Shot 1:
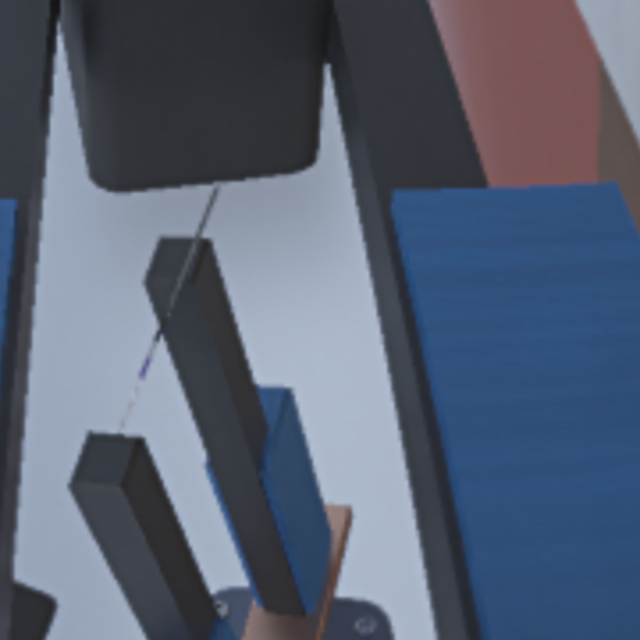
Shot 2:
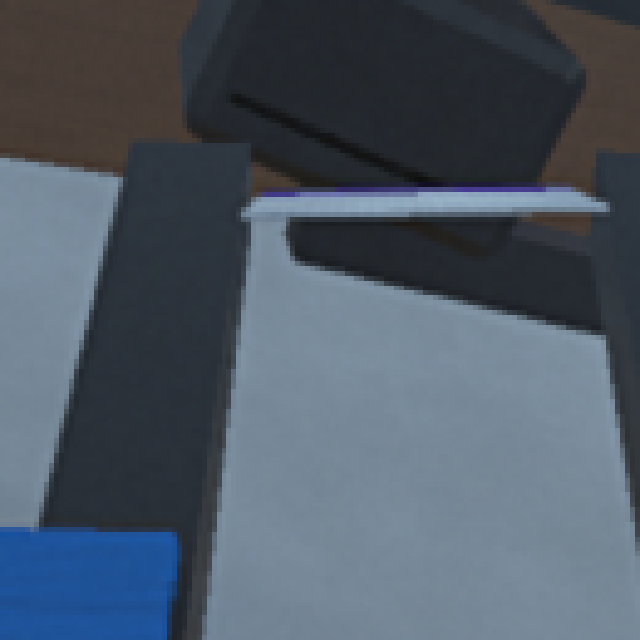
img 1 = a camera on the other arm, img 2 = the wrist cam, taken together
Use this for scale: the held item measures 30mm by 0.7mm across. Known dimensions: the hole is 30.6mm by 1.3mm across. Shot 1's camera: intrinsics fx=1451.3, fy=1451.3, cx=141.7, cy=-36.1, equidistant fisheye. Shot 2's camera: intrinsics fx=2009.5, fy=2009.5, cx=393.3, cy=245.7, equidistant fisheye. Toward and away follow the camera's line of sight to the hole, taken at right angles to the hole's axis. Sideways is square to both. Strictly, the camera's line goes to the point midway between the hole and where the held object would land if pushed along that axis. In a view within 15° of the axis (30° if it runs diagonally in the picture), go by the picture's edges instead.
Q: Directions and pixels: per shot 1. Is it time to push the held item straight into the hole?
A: No. Swing the held item's back end 12.4° to the right and 9.9° nearer to the camera, pivoting on its leading end. Roll it 26.4° clockwise, as seen from its back end. Shift the held item 0.5 cm to the right and 0.2 cm further from the camera. Then guide it straight in.

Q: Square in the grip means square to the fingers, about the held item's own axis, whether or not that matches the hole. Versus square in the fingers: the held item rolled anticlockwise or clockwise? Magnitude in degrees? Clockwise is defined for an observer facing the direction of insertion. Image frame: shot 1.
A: 2.4° anticlockwise

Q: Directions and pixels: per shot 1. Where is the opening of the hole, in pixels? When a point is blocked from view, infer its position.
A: (230, 77)

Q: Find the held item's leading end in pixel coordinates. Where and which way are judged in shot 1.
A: (188, 261)

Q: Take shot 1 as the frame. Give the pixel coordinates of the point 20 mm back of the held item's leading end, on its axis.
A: (158, 335)

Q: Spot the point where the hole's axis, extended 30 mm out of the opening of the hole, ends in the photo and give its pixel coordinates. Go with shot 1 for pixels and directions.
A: (224, 246)

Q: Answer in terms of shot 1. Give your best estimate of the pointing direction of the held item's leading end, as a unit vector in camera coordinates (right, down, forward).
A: [0.20, -0.72, -0.67]

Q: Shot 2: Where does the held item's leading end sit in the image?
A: (415, 190)

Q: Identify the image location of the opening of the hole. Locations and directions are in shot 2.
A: (351, 150)

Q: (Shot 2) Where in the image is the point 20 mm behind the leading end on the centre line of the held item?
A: (419, 200)

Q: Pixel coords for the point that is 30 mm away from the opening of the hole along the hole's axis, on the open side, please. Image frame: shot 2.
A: (382, 230)

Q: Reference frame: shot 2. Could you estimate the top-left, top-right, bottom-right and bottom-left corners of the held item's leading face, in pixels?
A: (272, 190), (557, 184), (557, 191), (272, 197)

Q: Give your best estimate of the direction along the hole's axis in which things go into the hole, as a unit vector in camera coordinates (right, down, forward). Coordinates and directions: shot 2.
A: [-0.12, -0.32, 0.94]

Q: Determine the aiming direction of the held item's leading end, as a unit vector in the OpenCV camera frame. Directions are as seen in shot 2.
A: [-0.01, -0.07, 1.00]

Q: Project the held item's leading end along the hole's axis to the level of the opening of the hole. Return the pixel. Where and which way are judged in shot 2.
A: (379, 113)

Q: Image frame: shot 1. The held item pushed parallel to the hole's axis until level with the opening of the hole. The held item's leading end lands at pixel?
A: (190, 86)

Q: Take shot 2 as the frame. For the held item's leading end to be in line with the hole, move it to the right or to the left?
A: left

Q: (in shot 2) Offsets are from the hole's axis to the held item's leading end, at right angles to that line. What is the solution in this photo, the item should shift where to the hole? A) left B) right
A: A

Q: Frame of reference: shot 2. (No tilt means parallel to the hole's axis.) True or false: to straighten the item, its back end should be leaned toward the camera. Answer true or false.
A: false

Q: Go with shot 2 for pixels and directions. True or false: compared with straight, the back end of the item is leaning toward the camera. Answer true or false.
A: true
